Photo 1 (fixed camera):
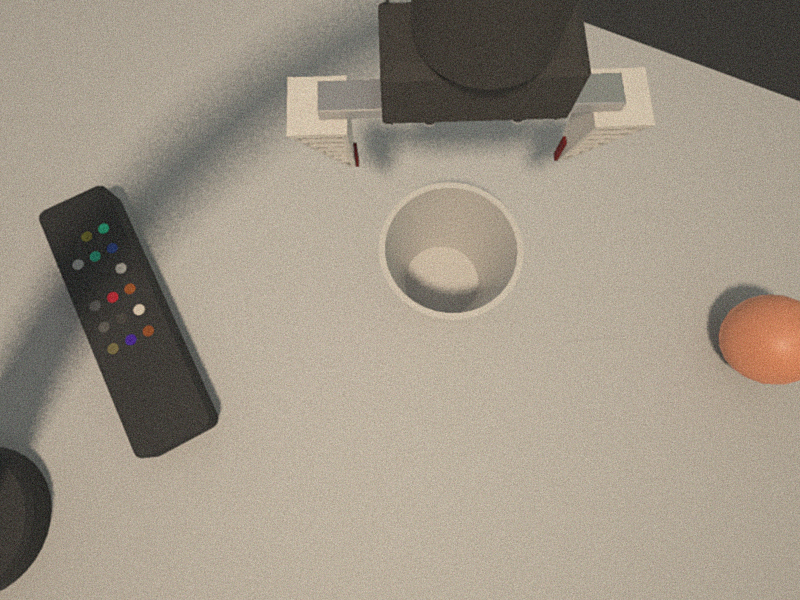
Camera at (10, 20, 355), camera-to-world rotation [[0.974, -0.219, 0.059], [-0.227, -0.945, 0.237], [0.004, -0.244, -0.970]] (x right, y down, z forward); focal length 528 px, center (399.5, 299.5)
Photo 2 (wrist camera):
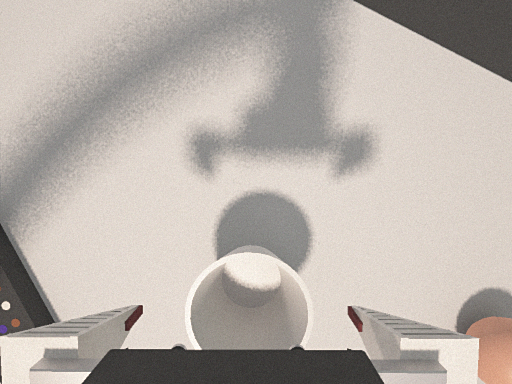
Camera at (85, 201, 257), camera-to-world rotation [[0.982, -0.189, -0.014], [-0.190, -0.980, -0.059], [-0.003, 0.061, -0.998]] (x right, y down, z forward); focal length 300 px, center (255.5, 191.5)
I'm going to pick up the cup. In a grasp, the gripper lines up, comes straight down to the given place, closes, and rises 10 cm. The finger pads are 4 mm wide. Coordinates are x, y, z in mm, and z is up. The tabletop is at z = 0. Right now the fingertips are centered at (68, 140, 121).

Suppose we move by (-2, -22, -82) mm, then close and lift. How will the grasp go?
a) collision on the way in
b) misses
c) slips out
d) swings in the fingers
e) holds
e

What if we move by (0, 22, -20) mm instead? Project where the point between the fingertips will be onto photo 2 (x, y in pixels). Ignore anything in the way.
(238, 253)

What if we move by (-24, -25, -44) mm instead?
(217, 323)

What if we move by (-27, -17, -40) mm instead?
(209, 314)

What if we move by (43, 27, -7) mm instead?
(323, 232)

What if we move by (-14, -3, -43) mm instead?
(226, 286)

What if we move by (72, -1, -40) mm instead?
(366, 258)
